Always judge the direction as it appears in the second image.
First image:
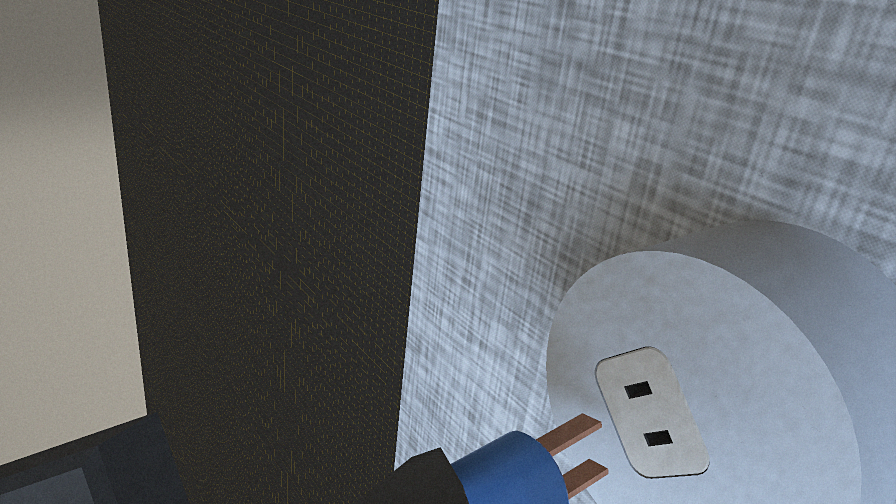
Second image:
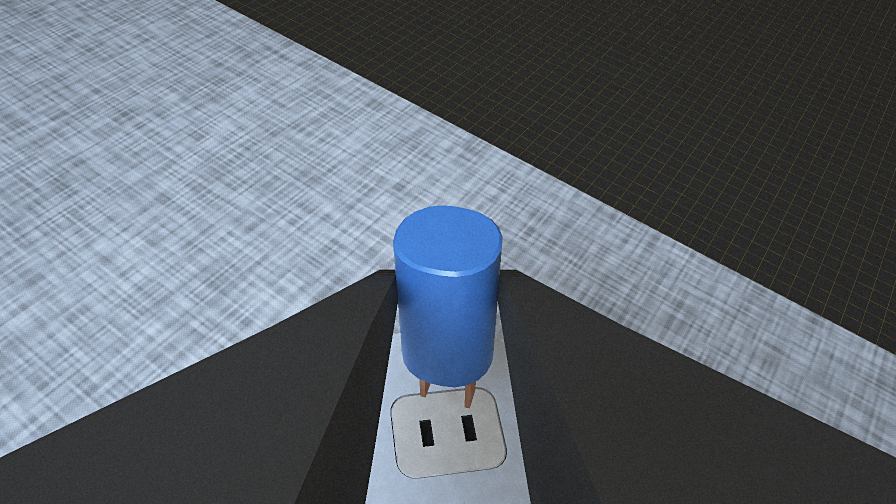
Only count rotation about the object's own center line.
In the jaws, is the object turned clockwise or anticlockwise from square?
Clockwise
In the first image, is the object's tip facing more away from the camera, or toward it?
Away
